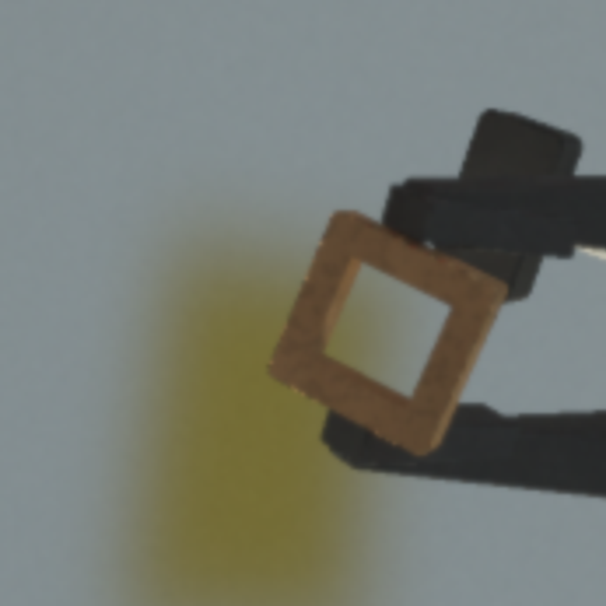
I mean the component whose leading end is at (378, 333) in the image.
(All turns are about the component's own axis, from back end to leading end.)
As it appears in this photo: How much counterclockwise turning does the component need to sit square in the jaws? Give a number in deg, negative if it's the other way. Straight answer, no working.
7

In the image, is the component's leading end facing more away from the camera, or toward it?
Toward

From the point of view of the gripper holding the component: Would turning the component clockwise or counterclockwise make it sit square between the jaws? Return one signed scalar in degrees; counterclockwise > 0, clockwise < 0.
-7

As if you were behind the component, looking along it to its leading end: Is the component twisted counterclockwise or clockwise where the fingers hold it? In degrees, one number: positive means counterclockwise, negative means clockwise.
7
